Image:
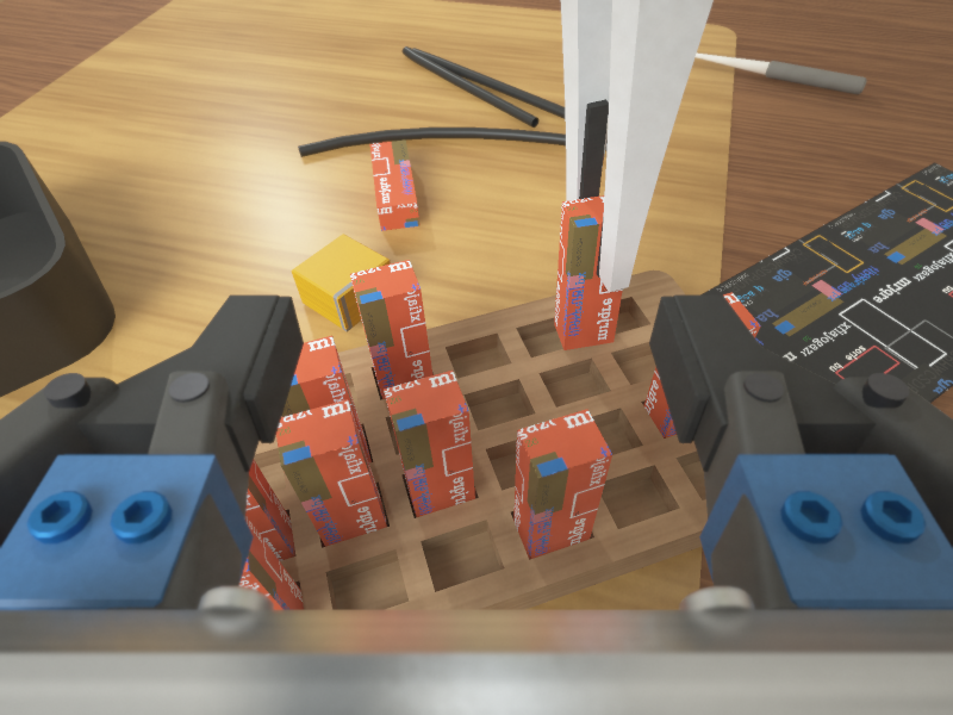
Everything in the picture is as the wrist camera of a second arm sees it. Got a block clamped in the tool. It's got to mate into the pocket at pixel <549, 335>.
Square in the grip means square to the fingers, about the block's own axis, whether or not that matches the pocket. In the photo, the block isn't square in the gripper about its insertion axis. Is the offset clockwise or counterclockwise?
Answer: Clockwise
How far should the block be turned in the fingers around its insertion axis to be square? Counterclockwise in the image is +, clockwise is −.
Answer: 6°
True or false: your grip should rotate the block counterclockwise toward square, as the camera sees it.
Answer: True
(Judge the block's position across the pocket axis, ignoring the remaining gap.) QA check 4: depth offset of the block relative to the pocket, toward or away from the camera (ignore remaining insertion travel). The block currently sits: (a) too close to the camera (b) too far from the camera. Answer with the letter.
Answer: b
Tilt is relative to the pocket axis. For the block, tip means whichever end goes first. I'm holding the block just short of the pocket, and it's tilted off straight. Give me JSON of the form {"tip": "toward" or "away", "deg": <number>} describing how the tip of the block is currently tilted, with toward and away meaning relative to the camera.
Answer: {"tip": "toward", "deg": 2}
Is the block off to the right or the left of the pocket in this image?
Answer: The right
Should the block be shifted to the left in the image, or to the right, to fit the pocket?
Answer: It should be shifted to the left.
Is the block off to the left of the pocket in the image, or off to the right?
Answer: It's off to the right.
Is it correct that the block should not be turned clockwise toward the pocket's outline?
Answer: Yes
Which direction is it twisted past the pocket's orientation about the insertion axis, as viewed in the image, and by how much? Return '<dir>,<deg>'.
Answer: clockwise,8
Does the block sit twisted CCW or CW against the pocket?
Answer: It sits twisted 8° CW.
